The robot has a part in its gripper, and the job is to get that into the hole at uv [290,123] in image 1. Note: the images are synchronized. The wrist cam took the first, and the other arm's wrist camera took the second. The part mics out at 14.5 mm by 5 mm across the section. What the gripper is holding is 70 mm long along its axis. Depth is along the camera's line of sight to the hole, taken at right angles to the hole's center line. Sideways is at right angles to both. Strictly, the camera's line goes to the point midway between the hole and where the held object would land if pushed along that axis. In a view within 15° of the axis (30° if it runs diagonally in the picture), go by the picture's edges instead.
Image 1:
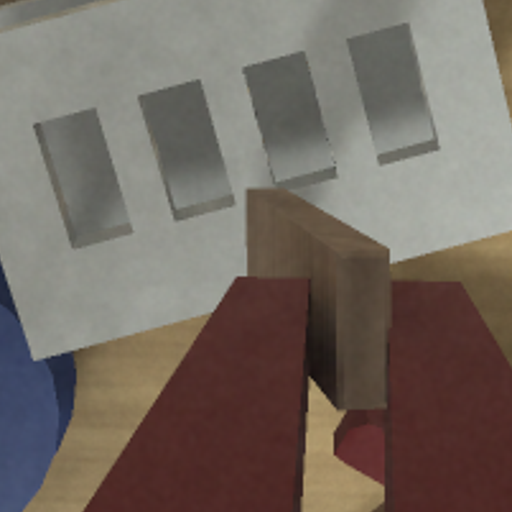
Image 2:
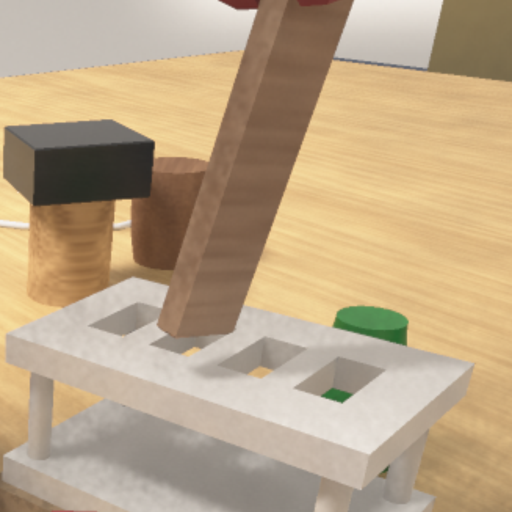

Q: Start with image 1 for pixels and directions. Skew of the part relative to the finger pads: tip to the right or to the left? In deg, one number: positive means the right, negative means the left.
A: -11

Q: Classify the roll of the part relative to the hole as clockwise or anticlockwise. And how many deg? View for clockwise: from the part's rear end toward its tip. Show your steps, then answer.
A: Across its tip, its midline runs from [263, 192] to [265, 291]
Matched to the hole, that would run from [250, 194] to [278, 289]
So it's rolled about 15° clockwise
=> Clockwise, 15°

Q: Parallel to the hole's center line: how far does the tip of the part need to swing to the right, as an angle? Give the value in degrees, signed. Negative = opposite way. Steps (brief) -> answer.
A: Tip at [264, 241]
50 mm back along its center line: [327, 298]
If it were straight, that would be at [280, 379]
The difference has a component of 47.7 px to the right
At about 9.69 px/mm, that's 47.7 / 9.69 = 4.9 mm
Its rear end leans asin(4.9 / 50) = 6° that way, so its tip points to the left
=> 6

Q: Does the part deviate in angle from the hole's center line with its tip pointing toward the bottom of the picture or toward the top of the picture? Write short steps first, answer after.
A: Tip at [264, 241]
50 mm back along its center line: [327, 298]
If it were straight, that would be at [280, 379]
The difference has a component of 77.4 px toward the top of the picture
At about 9.21 px/mm, that's 77.4 / 9.21 = 8.4 mm
Its rear end leans asin(8.4 / 50) = 10° that way, so its tip points toward the bottom of the picture
=> Down

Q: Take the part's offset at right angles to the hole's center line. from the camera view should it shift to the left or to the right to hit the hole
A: to the right

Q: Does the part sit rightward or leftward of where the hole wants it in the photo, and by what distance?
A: Leftward, 4.0 mm

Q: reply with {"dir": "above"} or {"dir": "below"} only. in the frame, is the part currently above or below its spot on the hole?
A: {"dir": "below"}

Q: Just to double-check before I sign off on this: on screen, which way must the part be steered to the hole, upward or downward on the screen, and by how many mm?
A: Upward, 14.7 mm
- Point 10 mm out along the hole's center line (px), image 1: [294, 139]
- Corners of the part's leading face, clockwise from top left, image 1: [249, 192], [278, 191], [279, 290], [250, 292]
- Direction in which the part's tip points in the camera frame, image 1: [-0.17, -0.07, 0.98]
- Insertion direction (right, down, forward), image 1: [-0.07, -0.24, 0.97]
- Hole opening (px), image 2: [263, 356]
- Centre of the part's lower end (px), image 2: [194, 331]
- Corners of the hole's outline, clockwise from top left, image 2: [216, 365], [264, 336], [308, 348], [261, 378]
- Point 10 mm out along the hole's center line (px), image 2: [271, 306]
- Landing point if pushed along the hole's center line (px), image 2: [189, 367]
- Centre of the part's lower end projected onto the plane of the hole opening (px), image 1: [262, 227]
